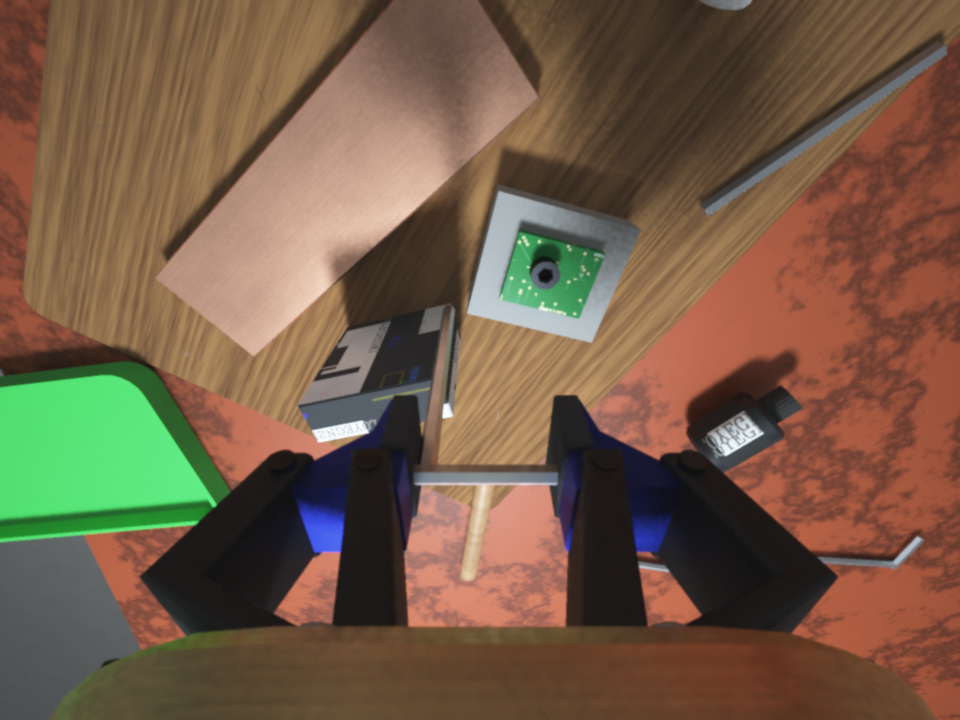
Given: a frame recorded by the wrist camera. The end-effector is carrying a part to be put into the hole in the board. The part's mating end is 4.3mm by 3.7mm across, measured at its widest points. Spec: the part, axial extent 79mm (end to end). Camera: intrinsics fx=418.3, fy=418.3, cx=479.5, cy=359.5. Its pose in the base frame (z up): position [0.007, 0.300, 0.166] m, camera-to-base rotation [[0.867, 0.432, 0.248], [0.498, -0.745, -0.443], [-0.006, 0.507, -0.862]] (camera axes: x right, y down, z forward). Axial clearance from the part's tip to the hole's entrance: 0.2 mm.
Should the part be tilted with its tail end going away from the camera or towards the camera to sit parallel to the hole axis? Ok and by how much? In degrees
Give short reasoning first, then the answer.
If it were straight, the part would be seen about 24° from end-on
It's seen about 26° from end-on
Its tail end leans 26 - 24 = 2° away from the camera, so its leading end points towards the camera
So: towards, 2 degrees
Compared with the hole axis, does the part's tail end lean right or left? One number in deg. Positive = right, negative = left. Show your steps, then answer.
Leading end at (449, 309)
50 mm back along its center line: (437, 394)
If it were straight, that would be at (435, 387)
The difference has a component of 0.5 px right
At about 3.83 px/mm, that's 0.5 / 3.83 = 0.1 mm
Its tail end leans asin(0.1 / 50) = 0° that way
So: 0
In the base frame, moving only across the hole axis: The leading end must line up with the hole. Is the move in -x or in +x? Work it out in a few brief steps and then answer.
Move right ≈ 34.9 mm, along [0.82, 0.57, 0.00]
Move away from the camera ≈ -9.5 mm, along [0.57, -0.82, 0.00]
x: 34.9 × 0.82 + -9.5 × 0.57 = 23.2 mm
So: +x
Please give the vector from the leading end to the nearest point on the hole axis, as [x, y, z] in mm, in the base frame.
[23.1, 27.7, 0.0]
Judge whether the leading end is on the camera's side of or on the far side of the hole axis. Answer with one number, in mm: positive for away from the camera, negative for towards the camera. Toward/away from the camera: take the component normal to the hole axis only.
+9.5
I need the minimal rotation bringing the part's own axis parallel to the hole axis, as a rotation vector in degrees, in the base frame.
[-2, -2, 0]
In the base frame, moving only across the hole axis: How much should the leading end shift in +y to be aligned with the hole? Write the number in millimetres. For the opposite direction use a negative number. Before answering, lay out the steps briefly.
Move right ≈ 34.9 mm, along [0.82, 0.57, 0.00]
Move away from the camera ≈ -9.5 mm, along [0.57, -0.82, 0.00]
y: 34.9 × 0.57 + -9.5 × -0.82 = 27.7 mm
So: +27.7
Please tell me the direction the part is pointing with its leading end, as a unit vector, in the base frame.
[-0.03, 0.04, -1.00]
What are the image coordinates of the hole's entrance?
(545, 276)
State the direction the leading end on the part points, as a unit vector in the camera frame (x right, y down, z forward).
[0.00, -0.55, 0.84]
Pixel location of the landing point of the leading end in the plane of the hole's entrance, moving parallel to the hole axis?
(449, 309)
